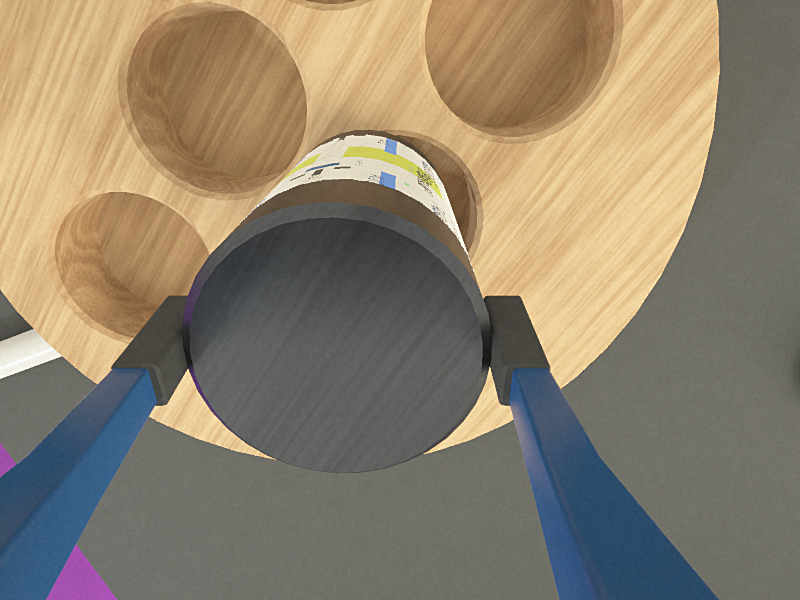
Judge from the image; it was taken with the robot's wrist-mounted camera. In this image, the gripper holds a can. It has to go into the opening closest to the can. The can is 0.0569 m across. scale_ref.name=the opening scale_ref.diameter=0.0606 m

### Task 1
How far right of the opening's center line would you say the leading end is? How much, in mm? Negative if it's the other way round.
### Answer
-9.6
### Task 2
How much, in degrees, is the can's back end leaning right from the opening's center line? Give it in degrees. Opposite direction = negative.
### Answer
1
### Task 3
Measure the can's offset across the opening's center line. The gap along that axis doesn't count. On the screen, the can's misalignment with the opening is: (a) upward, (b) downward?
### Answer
(a) upward
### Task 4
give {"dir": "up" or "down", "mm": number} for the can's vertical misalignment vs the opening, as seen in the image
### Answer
{"dir": "up", "mm": 4.4}
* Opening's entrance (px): (394, 222)
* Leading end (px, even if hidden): (367, 212)
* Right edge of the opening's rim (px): (477, 222)
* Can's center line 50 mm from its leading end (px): (357, 260)
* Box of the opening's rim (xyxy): [312, 136, 477, 298]
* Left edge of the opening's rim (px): (312, 222)
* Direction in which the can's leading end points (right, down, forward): [0.00, -0.42, 0.91]
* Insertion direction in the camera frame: [0.01, -0.41, 0.91]
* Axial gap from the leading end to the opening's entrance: 3.1 mm
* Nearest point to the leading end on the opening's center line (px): (394, 224)
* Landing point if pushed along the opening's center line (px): (368, 210)
